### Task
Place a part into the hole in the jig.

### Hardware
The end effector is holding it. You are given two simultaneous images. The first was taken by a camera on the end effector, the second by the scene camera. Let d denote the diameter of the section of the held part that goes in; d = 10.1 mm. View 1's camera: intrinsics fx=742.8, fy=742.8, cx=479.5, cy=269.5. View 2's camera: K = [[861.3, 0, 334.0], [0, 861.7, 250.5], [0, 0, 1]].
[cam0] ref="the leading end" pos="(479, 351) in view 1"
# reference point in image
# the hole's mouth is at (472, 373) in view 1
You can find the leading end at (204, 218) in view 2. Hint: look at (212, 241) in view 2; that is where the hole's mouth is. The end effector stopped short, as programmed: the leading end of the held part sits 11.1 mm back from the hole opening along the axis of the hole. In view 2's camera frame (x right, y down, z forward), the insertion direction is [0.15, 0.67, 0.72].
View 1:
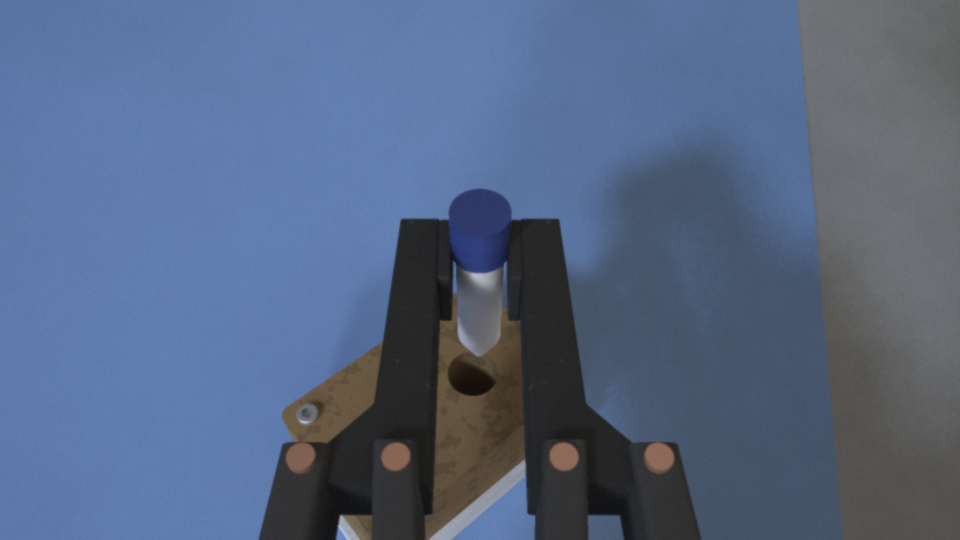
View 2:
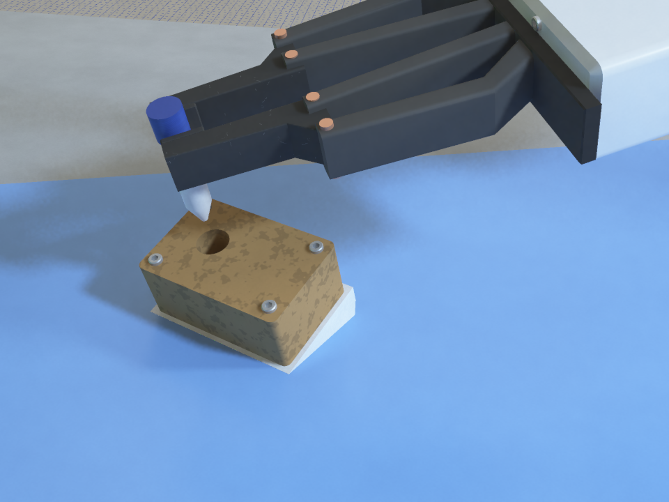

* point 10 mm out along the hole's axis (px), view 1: (473, 354)
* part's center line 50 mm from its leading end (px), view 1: (480, 221)
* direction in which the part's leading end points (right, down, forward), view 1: [0.00, 0.59, 0.80]
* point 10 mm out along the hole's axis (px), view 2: (206, 223)
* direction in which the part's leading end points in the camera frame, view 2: [0.14, 0.67, 0.73]
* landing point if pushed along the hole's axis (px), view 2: (212, 239)
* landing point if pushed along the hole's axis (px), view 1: (478, 373)

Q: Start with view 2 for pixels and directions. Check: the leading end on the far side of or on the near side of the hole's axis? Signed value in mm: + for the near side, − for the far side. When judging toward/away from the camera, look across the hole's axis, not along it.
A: -1.5

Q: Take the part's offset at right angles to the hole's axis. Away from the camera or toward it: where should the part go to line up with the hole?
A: Toward it

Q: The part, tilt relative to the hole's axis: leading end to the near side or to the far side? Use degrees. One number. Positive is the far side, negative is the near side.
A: +1

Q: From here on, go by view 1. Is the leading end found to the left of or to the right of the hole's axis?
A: right

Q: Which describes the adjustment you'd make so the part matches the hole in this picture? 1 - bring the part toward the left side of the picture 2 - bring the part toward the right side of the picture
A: 1
